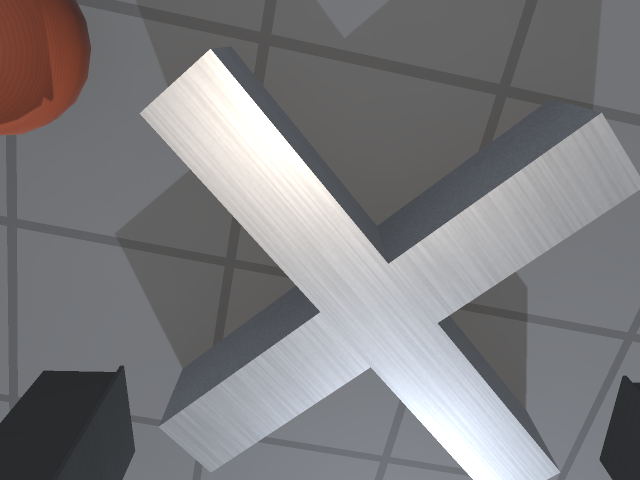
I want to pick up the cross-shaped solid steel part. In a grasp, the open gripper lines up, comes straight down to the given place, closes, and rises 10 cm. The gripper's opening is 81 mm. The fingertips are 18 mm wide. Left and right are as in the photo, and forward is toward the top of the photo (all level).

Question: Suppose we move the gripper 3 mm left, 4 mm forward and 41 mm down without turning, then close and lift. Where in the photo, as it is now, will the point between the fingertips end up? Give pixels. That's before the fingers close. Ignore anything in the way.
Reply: (344, 283)

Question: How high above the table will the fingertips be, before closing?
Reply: 11 mm

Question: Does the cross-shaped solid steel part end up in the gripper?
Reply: Yes.
